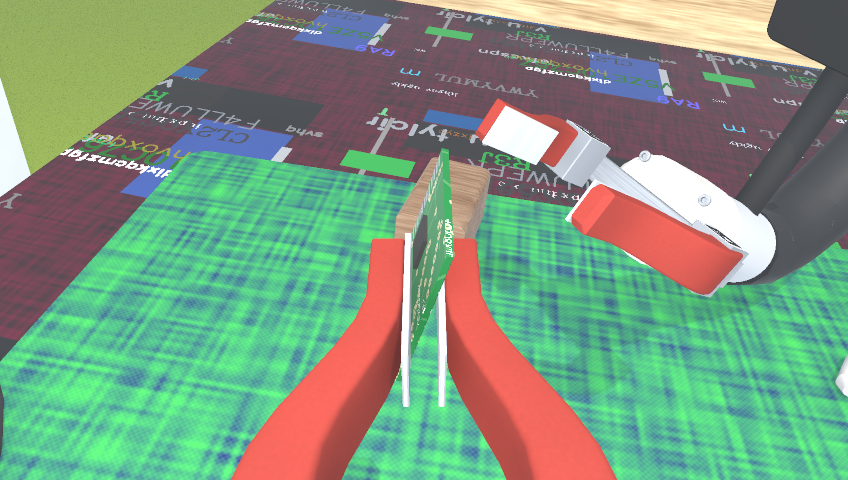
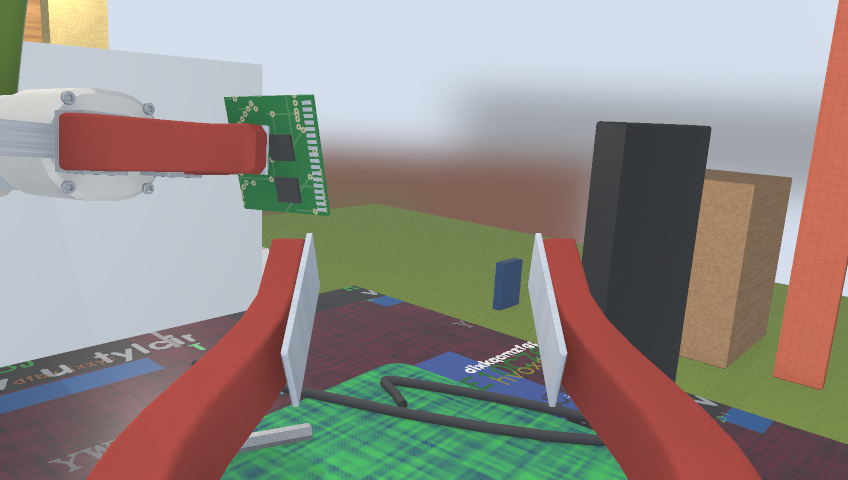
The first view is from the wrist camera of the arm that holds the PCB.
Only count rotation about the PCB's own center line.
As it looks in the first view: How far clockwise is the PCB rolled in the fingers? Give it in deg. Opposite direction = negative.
16
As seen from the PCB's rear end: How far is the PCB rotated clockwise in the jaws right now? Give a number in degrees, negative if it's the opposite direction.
16
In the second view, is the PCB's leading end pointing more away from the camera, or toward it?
Toward
